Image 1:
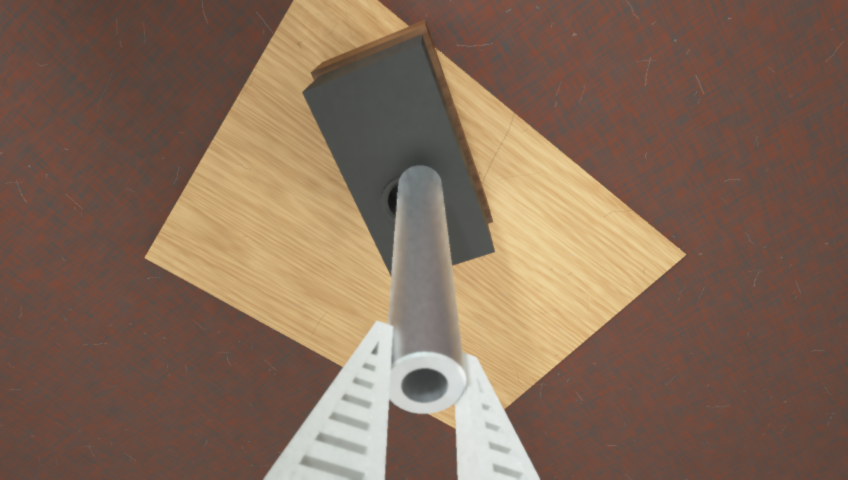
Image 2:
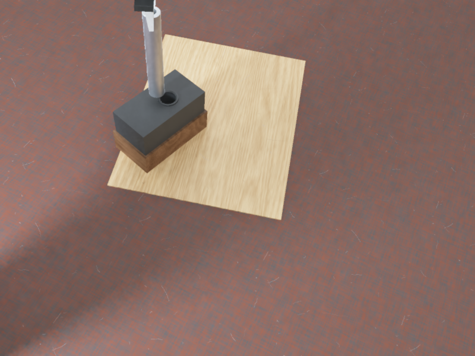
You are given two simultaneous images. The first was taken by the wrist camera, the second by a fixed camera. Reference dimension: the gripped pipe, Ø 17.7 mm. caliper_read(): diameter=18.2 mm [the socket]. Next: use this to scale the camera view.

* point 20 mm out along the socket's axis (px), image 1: [407, 223]
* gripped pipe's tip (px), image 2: [156, 91]
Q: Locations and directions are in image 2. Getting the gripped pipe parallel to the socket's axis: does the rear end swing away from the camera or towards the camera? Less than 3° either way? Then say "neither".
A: neither
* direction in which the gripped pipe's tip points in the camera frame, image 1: [-0.02, -0.48, 0.88]
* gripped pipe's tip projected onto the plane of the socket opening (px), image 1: [420, 178]
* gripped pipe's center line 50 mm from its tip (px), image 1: [421, 247]
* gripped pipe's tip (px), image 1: [420, 186]
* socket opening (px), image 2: [167, 97]
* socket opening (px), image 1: [408, 202]
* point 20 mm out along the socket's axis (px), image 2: [167, 84]
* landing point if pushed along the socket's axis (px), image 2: [157, 96]
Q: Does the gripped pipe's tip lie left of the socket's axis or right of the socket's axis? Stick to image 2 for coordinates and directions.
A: left
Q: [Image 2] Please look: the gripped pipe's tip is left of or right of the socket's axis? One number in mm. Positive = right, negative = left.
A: -12.1
